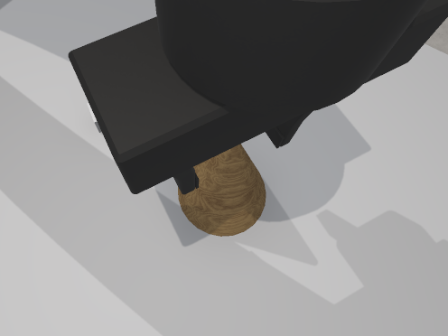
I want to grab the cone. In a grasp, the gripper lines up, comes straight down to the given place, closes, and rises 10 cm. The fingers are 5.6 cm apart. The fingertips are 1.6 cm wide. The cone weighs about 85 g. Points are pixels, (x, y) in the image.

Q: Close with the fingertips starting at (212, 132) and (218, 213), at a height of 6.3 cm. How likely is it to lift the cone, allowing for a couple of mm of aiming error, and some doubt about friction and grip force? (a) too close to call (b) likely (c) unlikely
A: b
